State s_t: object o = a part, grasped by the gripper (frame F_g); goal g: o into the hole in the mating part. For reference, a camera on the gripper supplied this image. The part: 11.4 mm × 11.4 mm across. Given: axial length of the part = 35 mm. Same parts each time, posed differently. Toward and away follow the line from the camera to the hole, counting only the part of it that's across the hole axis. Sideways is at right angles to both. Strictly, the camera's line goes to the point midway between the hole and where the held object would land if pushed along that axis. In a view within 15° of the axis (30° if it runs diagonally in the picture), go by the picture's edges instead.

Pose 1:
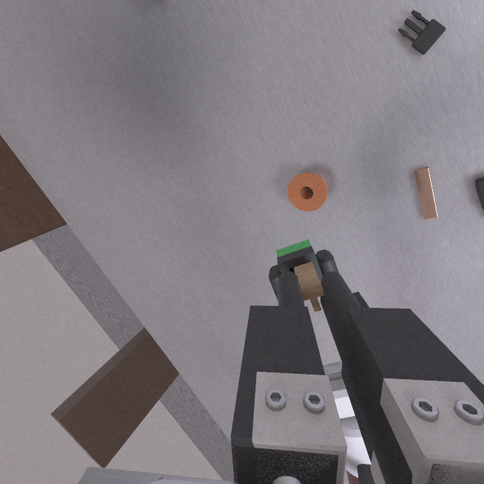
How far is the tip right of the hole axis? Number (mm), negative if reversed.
+2.4
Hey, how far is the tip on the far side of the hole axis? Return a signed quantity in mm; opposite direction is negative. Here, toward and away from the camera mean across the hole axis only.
-1.3
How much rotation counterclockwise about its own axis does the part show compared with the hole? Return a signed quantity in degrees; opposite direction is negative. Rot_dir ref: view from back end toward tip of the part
-1
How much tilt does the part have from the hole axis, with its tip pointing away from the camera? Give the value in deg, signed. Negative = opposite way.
+3
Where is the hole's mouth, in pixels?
(301, 274)
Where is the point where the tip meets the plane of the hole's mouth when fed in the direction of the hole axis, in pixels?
(305, 271)

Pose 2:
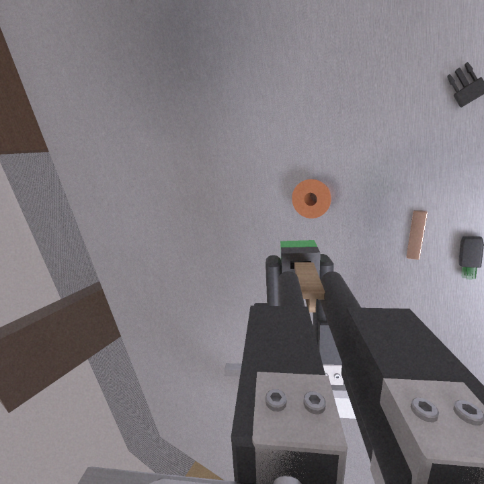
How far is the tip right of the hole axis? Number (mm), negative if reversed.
+1.7
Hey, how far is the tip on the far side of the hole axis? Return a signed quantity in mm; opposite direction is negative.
-0.6
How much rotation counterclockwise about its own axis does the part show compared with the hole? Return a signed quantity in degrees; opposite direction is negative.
-1
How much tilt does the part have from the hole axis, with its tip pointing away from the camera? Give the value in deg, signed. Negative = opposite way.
0
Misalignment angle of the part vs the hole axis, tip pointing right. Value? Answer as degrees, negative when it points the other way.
0
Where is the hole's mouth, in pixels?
(300, 270)
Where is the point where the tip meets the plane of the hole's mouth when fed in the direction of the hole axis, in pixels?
(303, 268)

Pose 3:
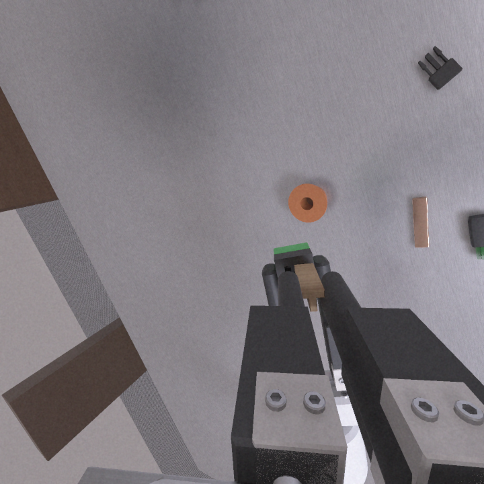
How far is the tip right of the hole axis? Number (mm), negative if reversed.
+5.1
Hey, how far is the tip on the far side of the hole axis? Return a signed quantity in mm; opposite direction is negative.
-0.1
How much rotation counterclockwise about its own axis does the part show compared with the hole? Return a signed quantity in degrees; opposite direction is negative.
-5
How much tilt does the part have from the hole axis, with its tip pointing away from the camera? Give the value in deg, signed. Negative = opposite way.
0
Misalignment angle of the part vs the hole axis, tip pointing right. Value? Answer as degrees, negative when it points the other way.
0
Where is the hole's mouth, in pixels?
(296, 274)
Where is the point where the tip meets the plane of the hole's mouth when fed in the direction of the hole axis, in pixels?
(304, 272)

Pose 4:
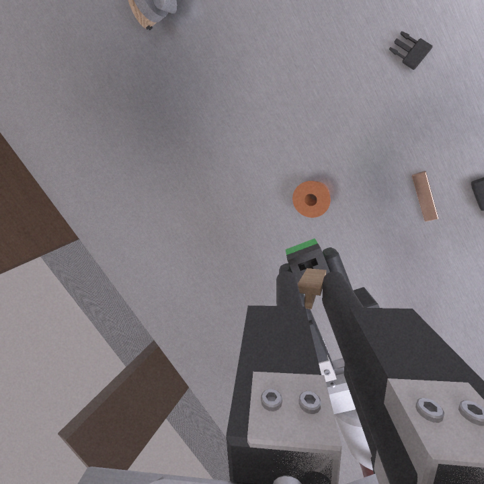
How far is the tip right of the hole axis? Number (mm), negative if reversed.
+1.8
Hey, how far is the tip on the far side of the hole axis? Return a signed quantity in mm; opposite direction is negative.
-0.7
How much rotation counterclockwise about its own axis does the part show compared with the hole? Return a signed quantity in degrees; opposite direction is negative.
-22
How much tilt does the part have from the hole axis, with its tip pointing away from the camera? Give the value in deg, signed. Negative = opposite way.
+13
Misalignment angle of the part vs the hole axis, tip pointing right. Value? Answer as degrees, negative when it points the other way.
+12
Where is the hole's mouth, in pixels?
(309, 269)
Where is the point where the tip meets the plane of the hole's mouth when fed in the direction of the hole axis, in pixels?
(312, 267)
